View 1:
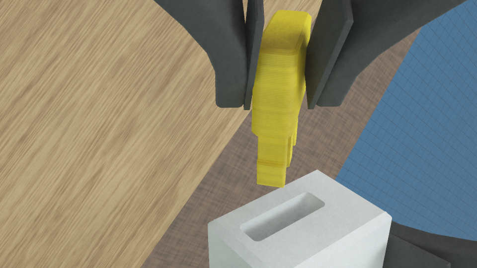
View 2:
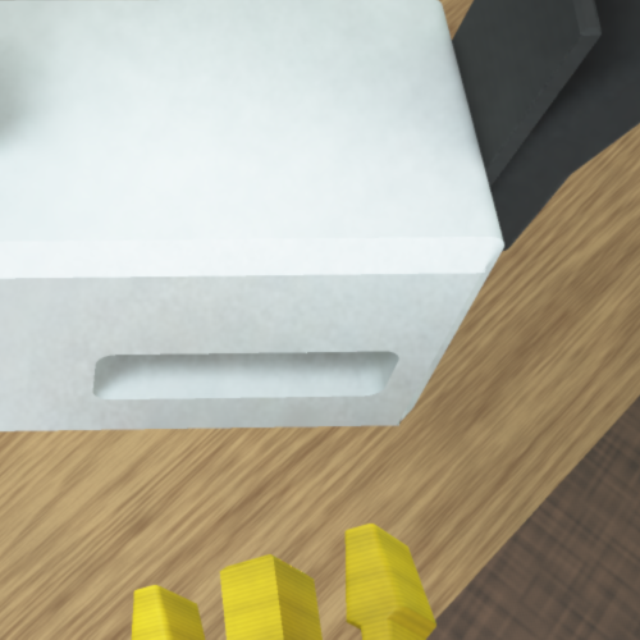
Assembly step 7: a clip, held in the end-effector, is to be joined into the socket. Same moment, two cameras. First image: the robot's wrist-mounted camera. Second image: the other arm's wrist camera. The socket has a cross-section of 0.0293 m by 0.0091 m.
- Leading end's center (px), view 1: [277, 161]
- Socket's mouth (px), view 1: [283, 215]
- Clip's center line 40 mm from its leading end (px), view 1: [284, 30]
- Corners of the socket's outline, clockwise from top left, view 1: [237, 226], [307, 190], [327, 204], [256, 243]
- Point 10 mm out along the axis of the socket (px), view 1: [285, 189]
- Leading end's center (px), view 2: [266, 570]
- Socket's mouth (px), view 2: [243, 376]
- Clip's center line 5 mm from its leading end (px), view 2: [273, 623]
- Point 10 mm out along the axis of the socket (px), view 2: [254, 470]
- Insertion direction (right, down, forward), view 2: [-0.03, -0.85, 0.53]
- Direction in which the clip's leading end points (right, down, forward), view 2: [-0.03, -0.84, 0.54]
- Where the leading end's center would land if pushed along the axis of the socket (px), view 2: [245, 391]
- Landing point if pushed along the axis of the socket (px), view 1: [275, 210]
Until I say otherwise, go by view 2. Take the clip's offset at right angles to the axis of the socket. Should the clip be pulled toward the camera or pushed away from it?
pulled
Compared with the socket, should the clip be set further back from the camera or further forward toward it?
Further forward
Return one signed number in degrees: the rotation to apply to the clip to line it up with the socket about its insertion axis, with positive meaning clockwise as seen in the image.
39
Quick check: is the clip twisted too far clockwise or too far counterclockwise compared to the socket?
counterclockwise
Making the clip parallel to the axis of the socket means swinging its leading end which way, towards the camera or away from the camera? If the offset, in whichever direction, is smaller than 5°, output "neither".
neither
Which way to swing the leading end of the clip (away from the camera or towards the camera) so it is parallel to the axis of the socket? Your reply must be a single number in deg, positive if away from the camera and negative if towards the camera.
-1
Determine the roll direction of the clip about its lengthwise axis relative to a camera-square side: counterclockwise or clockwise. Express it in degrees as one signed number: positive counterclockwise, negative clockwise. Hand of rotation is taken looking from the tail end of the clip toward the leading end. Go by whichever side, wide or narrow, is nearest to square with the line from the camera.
+27
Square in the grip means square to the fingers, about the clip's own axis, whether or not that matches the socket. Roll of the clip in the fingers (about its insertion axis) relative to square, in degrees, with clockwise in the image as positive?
17°
